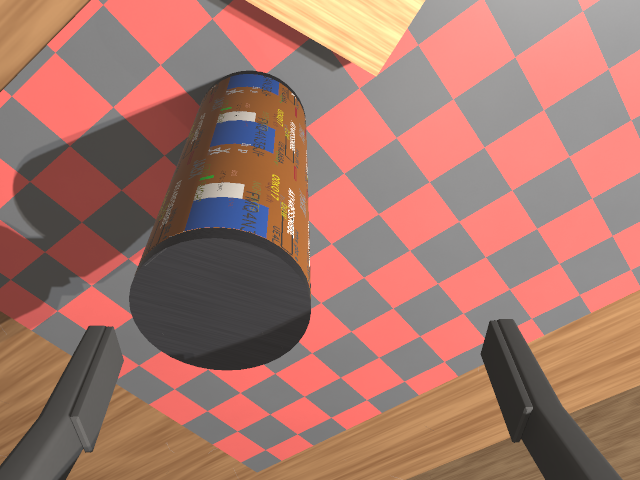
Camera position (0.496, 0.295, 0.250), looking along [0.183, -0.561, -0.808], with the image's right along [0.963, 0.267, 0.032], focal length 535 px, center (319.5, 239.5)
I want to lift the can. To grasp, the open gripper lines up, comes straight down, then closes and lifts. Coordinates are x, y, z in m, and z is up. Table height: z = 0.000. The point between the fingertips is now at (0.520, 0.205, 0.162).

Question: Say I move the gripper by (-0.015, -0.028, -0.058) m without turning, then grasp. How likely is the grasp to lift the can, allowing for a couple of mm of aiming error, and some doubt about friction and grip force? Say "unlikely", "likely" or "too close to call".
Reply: likely
